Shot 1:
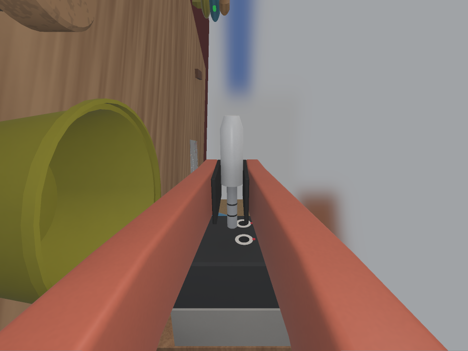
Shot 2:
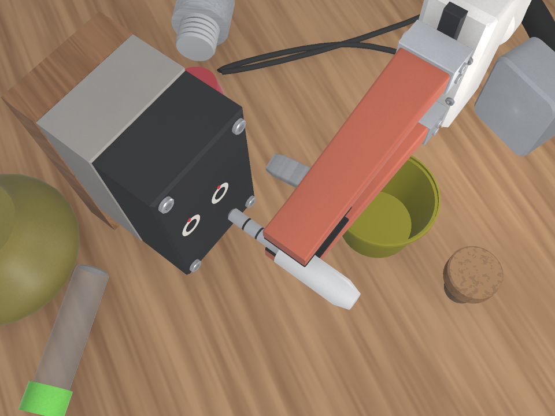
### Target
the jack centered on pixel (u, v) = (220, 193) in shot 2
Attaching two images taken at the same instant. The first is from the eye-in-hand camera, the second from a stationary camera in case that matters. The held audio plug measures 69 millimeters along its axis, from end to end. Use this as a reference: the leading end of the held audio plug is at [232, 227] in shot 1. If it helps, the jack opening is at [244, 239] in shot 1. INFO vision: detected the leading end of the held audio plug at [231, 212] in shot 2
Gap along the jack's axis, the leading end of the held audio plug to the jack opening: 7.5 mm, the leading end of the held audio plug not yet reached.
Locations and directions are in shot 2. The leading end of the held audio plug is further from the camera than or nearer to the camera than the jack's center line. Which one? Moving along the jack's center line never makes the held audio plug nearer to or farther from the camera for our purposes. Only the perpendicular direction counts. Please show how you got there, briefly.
Shot 2: tip at [231, 212], jack at [220, 193]
Shot 1: tip at [232, 227], jack at [244, 239]
Let g be the gap along the axis, d the offset away from shot 2's camera, and s the offset downward in shot 2
s ≈ 4.4 mm
In shot 2 it looks 9.3 mm out along the axis: 0.93 g + 0.36 d = 9.3
In shot 1 it looks -7.6 mm across the axis (right is positive): -0.95 d - 0.32 s = -7.6
Solving: g = 7.5 mm, d = 6.5 mm
=> Further
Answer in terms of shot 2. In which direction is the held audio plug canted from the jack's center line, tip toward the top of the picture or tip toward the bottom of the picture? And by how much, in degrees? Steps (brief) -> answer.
Tip at [231, 212]
50 mm back along its center line: [319, 276]
If it were straight, that would be at [319, 276]
The difference has a component of 0.0 px toward the bottom of the picture
At about 2.29 px/mm, that's 0.0 / 2.29 = 0.0 mm
Its rear end leans asin(0.0 / 50) = 0° that way
=> 0 deg
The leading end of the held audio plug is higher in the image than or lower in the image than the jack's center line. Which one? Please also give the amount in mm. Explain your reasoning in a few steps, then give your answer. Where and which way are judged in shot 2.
Tip at [231, 212], jack at [220, 193]
Gap along the axis ≈ 7.5 mm
Pushed straight in, it lands at [218, 204]
Its miss has a component of 9.7 px toward the bottom of the picture
Scale that way ≈ 2.18 px/mm
Offset = 9.7 / 2.18 = 4.4 mm
=> Lower, 4.4 mm
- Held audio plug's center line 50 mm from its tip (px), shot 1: [231, 150]
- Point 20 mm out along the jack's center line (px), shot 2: [254, 217]
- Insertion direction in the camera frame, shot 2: [-0.79, -0.55, 0.27]
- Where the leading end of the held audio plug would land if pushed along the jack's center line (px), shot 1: [232, 237]
